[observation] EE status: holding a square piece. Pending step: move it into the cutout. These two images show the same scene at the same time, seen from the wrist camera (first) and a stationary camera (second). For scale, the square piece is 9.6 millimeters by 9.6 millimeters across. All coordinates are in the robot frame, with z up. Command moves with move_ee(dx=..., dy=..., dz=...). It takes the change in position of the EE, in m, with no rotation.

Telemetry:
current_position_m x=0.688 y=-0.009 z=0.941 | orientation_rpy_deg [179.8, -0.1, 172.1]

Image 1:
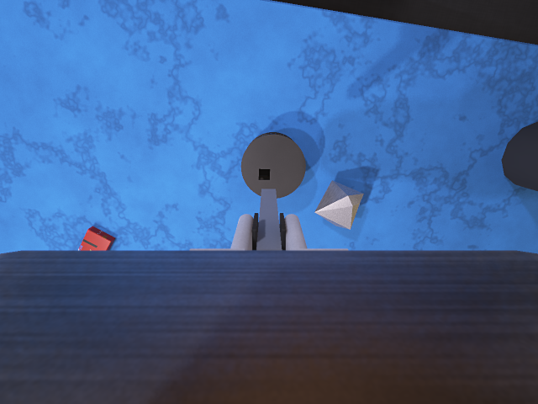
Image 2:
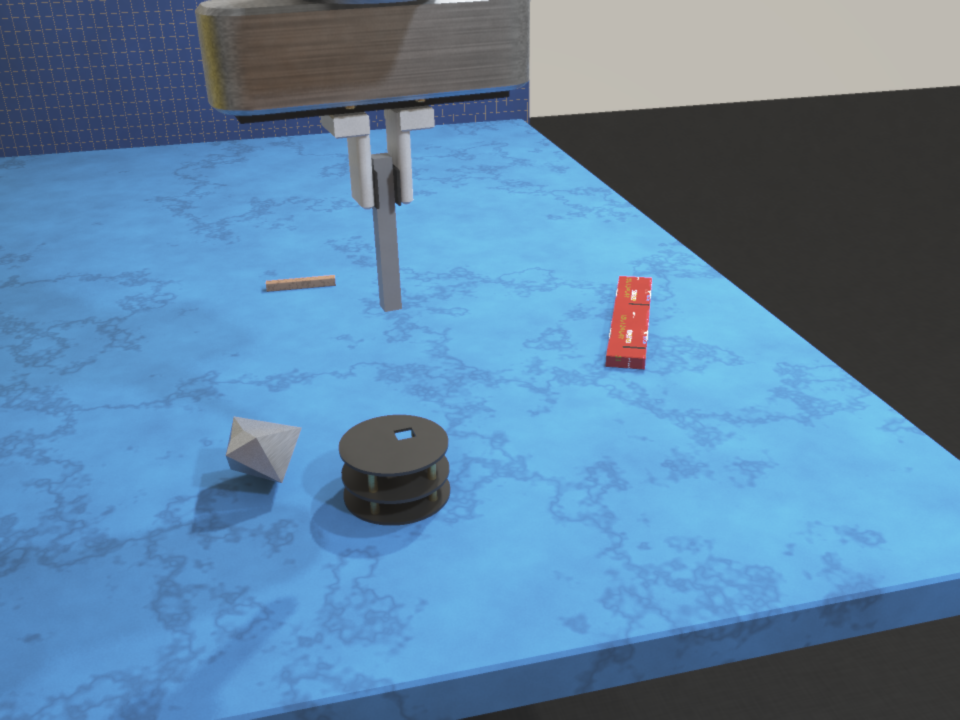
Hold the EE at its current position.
move_ee(dx=0.000, dy=0.000, dz=0.000)
